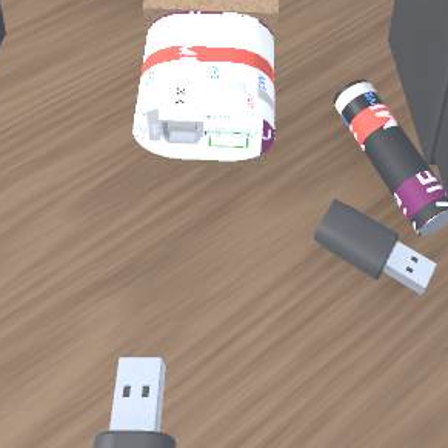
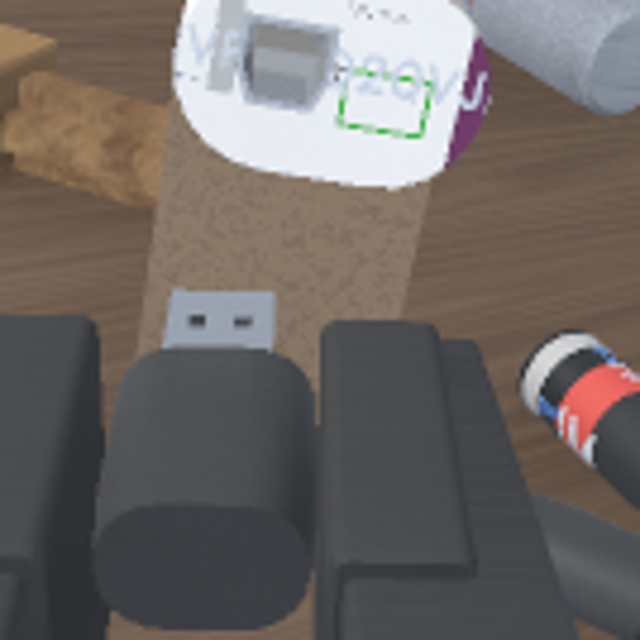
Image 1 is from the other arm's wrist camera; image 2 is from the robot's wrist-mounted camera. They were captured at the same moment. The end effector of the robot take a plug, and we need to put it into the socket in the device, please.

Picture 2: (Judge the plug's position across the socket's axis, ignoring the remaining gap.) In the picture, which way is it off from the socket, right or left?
left
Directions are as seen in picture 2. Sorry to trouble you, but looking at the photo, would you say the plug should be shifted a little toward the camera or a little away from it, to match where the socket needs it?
toward
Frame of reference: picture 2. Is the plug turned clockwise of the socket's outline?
No.
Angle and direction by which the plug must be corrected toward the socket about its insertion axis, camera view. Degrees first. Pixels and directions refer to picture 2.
9° clockwise
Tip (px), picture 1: (144, 363)
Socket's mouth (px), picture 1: (181, 132)
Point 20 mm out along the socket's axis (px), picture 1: (173, 215)
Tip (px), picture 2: (223, 331)
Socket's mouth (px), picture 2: (285, 64)
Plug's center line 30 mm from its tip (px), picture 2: (204, 545)
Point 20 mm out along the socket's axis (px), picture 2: (283, 132)
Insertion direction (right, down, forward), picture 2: [0.01, -0.53, 0.85]
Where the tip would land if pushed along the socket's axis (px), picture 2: (241, 131)
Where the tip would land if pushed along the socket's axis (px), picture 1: (168, 149)
